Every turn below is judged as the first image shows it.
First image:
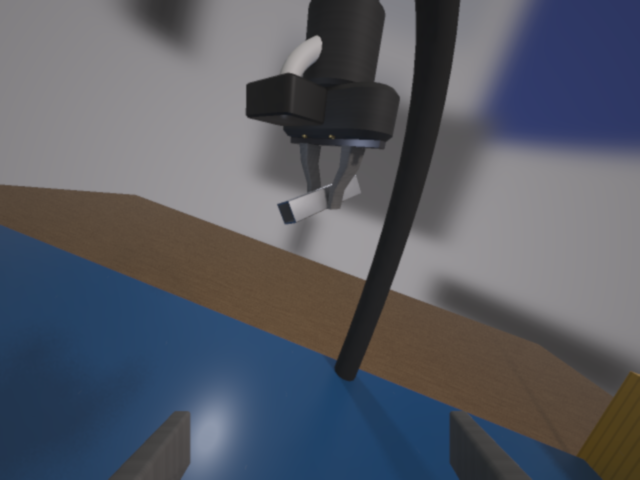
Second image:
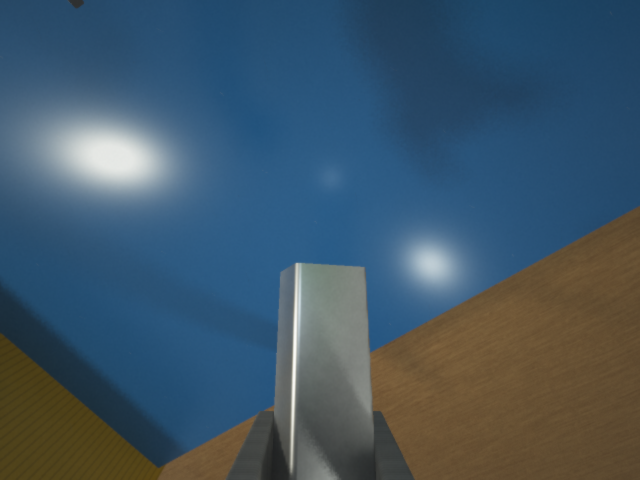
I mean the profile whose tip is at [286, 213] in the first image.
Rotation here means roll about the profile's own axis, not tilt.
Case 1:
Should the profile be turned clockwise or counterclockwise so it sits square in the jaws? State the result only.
clockwise

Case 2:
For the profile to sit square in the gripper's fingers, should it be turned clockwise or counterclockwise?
clockwise
